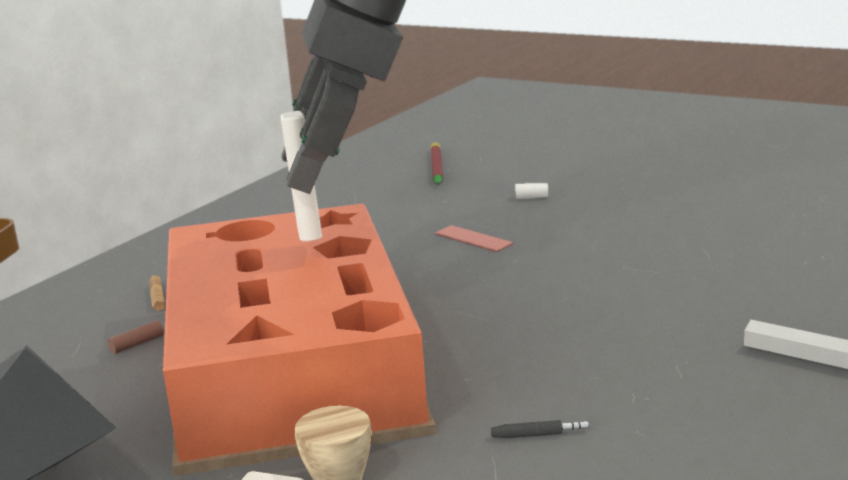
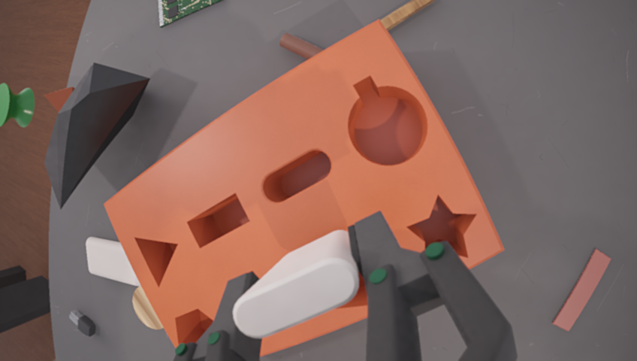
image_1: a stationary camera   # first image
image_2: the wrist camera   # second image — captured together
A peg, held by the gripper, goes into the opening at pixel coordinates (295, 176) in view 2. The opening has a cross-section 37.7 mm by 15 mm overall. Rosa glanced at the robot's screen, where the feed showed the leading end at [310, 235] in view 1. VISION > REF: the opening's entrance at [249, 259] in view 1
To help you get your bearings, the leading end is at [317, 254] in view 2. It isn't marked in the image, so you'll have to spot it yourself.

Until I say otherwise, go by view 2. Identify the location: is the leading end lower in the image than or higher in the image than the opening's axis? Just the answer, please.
lower

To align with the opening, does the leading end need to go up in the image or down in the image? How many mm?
up, 34.8 mm

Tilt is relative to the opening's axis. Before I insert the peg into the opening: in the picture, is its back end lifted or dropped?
Lifted

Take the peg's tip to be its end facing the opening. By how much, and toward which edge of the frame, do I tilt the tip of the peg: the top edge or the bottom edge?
6° toward the top edge

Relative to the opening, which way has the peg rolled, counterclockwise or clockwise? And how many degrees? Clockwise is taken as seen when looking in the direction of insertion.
clockwise, 1°

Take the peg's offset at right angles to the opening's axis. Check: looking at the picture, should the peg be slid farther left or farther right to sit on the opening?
Farther left

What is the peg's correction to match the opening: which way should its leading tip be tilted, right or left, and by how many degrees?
Right, 7 degrees

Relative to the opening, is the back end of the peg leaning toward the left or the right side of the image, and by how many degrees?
Toward the right side, 7 degrees

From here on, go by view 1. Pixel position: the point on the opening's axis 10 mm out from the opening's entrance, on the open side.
[247, 243]

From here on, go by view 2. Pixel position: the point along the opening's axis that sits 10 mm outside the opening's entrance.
[289, 177]

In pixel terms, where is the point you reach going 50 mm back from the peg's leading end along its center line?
[304, 281]

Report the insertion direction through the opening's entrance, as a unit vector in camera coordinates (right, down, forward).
[0.23, -0.06, 0.97]

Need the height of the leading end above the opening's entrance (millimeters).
11.6 mm

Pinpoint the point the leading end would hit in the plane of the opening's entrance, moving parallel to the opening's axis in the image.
[322, 248]

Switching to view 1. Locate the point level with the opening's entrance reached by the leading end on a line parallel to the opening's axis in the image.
[312, 254]
